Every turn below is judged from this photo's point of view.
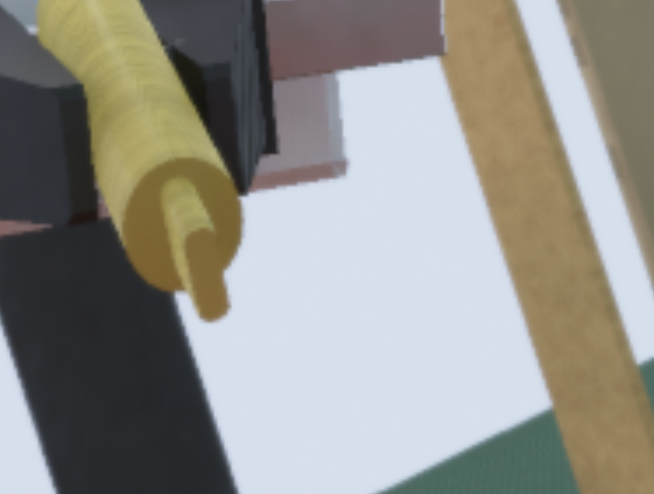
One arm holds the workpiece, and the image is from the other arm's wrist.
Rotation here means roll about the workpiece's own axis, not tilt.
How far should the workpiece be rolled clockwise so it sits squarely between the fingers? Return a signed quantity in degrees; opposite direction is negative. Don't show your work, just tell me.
10.7
